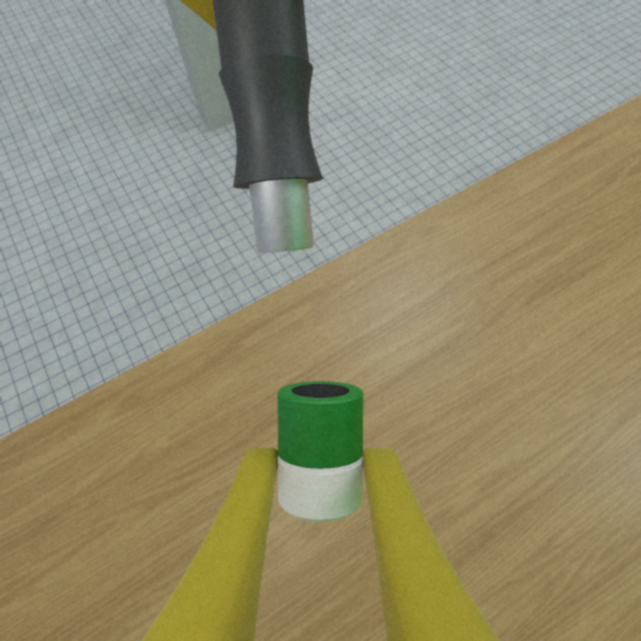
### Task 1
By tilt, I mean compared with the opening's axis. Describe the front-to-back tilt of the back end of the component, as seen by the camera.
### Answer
Leaning toward the camera

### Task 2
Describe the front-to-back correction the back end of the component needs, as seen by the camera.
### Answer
Leaning away from the camera

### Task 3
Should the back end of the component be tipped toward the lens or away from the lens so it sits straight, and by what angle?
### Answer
Away from the lens, 5.8°

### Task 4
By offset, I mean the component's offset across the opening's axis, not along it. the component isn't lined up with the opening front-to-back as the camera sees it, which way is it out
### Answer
forward, toward the camera

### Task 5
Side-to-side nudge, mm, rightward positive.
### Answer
7 mm

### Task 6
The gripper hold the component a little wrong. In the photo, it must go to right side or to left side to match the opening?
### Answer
Right side

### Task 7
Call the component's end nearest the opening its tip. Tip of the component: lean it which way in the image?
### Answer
Left

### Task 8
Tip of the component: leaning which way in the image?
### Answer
Right

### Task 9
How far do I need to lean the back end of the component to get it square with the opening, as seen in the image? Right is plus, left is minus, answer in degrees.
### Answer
5.7°
